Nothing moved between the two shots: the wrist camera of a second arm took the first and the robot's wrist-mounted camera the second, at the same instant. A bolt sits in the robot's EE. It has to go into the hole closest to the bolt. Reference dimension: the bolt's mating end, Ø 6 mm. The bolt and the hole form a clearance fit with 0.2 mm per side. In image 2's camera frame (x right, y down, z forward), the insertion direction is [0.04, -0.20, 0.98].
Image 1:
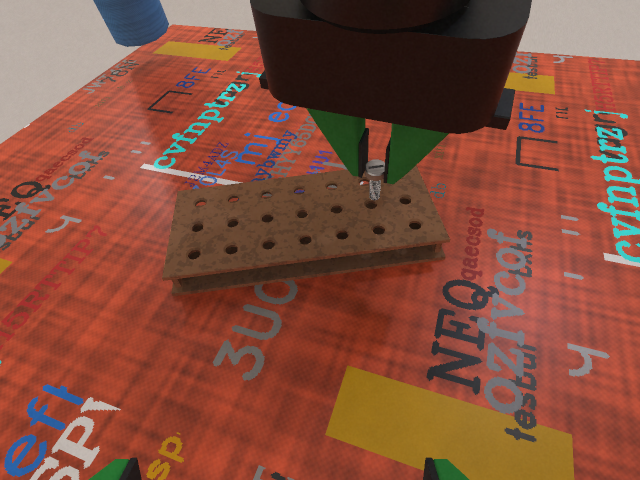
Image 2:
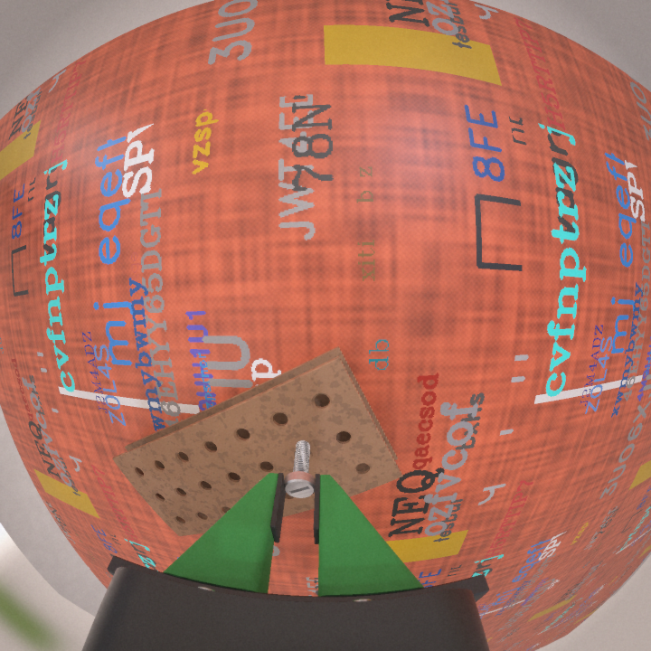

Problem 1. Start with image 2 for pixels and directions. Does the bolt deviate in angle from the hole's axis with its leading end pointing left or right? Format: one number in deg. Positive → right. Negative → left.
-4
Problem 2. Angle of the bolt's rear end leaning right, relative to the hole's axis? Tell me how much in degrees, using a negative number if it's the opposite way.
4
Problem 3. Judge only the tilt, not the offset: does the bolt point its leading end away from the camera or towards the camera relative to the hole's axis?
Towards
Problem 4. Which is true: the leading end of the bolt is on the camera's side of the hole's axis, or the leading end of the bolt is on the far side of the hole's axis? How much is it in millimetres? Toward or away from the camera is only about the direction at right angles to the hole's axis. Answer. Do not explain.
Camera's side, 6 mm
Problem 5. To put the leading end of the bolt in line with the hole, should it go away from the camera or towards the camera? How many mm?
Away, 6 mm
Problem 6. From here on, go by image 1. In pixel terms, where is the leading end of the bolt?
(374, 196)
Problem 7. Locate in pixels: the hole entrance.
(371, 203)
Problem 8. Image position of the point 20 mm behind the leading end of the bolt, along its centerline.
(375, 172)
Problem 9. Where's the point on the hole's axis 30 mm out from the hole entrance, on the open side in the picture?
(373, 159)
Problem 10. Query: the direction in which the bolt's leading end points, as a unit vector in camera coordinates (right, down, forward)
[0.08, 0.53, 0.84]
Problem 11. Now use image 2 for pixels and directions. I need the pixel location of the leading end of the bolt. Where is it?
(303, 445)
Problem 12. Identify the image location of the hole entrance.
(303, 454)
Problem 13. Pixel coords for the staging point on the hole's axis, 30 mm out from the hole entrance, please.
(294, 503)
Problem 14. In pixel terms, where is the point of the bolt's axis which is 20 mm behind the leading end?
(300, 481)
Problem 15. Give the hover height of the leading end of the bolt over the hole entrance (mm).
1 mm
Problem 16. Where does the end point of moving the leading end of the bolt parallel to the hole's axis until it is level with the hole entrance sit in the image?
(303, 444)
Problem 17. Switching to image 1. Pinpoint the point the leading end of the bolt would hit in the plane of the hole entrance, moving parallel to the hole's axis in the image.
(374, 197)
